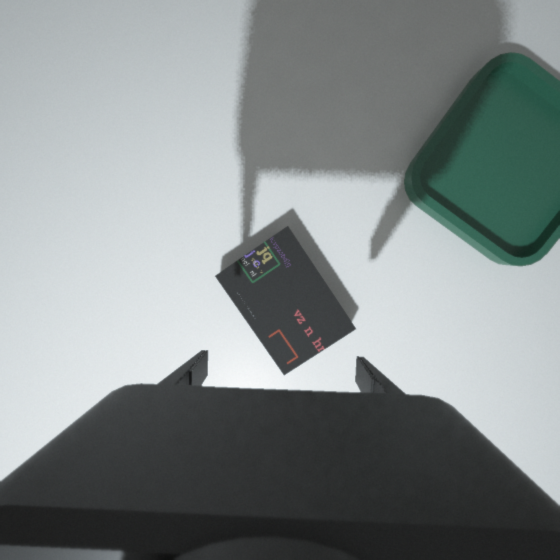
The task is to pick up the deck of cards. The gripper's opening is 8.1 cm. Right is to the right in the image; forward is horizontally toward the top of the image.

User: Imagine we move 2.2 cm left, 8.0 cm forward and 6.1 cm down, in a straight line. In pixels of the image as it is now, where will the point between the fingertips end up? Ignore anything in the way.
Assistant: (252, 226)

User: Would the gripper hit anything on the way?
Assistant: No
